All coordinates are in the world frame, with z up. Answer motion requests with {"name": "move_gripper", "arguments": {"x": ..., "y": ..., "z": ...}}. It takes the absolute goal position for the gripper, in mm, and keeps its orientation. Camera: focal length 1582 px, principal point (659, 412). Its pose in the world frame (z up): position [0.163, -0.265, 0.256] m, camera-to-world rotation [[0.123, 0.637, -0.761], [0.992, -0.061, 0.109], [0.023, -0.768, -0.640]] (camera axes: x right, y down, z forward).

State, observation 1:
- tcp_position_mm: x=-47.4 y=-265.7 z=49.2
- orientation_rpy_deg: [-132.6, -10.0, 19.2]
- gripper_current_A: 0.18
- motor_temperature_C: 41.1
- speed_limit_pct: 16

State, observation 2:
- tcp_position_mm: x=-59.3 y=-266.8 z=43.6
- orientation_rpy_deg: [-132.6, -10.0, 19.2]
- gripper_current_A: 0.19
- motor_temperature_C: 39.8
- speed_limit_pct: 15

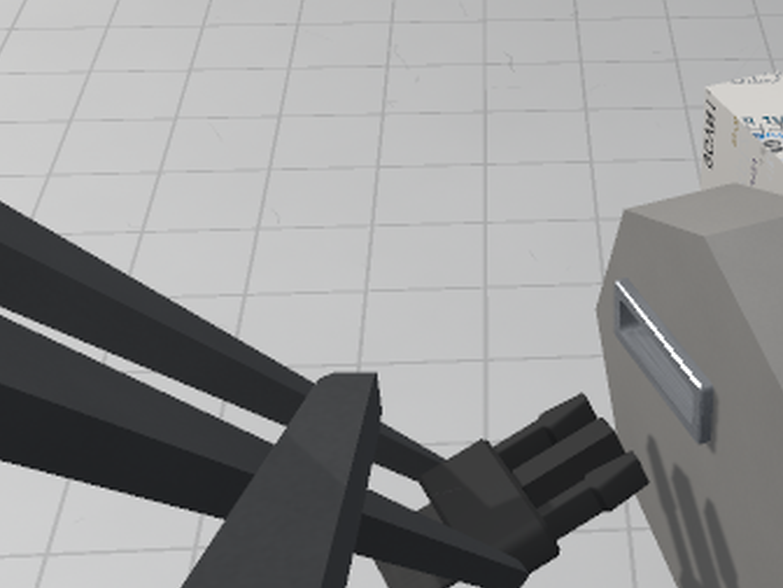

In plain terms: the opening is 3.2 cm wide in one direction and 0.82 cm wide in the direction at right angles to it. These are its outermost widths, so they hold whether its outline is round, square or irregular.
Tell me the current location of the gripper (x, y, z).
x=-59.3 y=-266.8 z=43.6
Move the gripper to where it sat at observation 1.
{"name": "move_gripper", "arguments": {"x": -47.4, "y": -265.7, "z": 49.2}}
